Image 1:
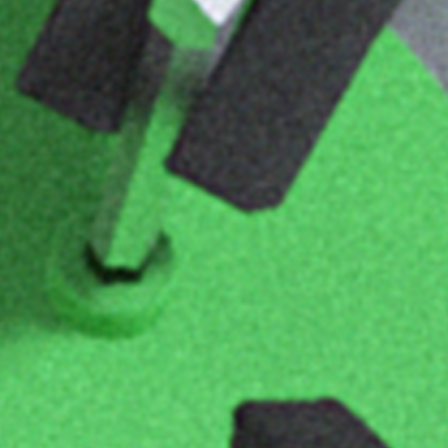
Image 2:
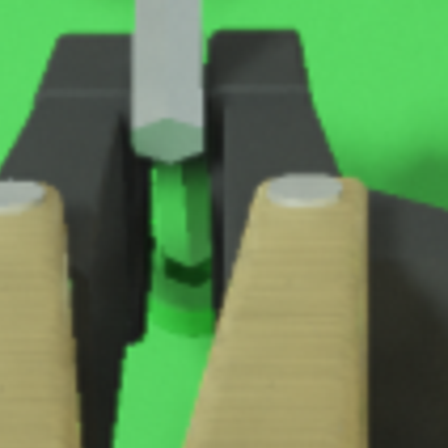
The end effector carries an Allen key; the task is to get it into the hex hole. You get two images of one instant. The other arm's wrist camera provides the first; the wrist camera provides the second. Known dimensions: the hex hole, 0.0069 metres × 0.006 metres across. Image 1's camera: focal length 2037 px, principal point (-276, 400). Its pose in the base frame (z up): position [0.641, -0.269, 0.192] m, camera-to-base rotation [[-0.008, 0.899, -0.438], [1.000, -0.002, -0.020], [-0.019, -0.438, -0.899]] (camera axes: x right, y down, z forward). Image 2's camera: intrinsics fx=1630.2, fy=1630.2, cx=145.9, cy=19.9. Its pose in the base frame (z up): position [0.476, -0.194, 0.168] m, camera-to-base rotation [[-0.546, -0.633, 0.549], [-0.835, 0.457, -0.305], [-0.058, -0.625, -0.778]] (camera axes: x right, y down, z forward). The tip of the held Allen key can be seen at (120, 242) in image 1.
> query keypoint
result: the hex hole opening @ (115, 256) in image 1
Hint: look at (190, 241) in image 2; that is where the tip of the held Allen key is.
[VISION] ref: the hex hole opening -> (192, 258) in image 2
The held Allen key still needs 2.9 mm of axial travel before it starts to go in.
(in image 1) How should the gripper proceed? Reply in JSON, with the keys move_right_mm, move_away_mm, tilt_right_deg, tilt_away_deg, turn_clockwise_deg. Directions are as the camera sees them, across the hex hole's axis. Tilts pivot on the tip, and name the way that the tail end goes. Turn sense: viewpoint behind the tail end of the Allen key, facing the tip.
{"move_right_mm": -0.1, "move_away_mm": 0.2, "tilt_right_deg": -1, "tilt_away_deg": 0, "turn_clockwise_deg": -7}
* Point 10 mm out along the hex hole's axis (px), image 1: (133, 199)
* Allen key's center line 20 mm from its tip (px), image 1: (162, 118)
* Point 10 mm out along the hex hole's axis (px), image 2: (188, 203)
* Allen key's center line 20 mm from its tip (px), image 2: (179, 125)
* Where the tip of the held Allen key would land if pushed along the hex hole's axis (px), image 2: (191, 256)
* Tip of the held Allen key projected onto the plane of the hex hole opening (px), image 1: (116, 258)
